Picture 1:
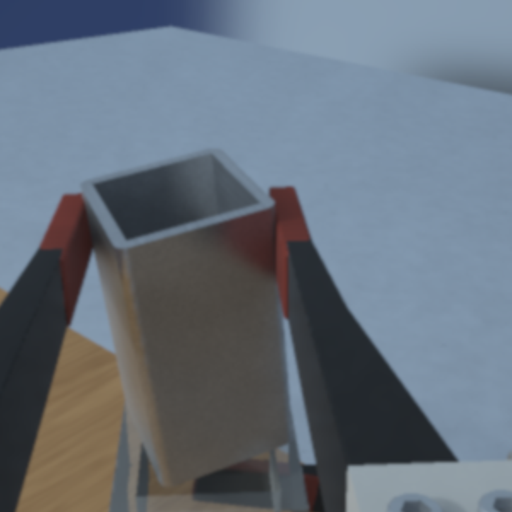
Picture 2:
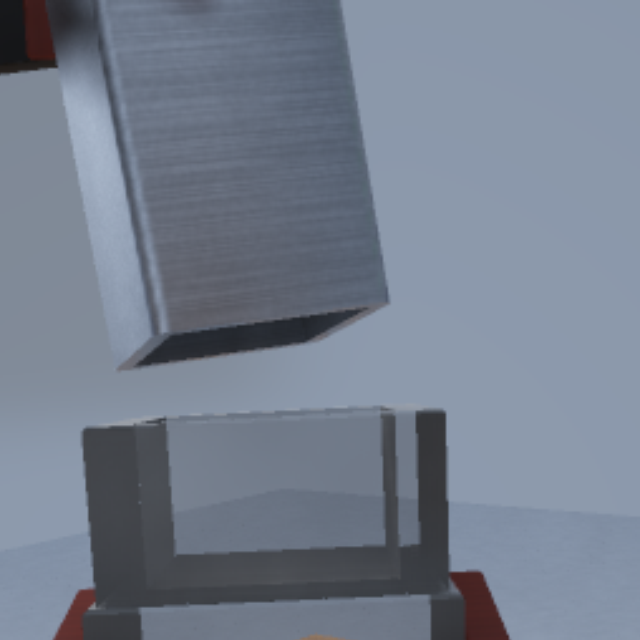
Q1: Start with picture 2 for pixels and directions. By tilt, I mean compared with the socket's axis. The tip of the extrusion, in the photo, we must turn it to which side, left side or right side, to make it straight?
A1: left

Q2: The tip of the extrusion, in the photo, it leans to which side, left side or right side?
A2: right

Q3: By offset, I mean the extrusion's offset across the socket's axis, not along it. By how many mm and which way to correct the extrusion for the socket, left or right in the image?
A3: 2.6 mm right

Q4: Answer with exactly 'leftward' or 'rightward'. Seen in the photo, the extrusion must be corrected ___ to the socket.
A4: rightward

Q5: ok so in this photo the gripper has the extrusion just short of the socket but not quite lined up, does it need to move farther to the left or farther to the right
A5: farther to the right

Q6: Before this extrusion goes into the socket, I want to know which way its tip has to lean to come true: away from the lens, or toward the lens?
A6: Away from the lens

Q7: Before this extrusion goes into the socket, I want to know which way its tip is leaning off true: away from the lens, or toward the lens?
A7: Toward the lens
